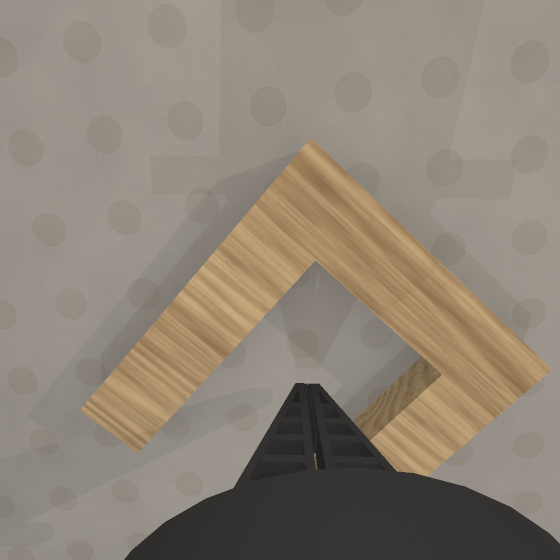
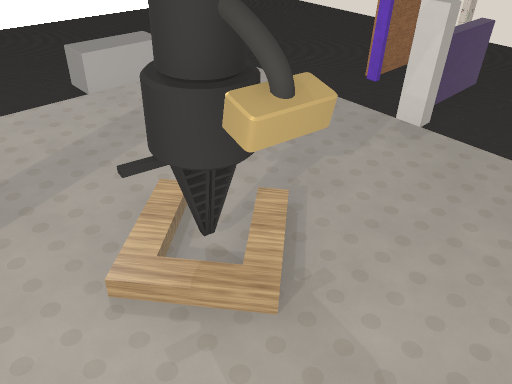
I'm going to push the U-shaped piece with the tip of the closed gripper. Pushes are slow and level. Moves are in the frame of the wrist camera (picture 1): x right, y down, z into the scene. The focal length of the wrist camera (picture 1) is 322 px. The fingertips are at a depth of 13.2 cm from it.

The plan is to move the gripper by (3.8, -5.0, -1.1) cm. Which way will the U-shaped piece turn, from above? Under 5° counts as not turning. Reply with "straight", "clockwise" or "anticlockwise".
straight
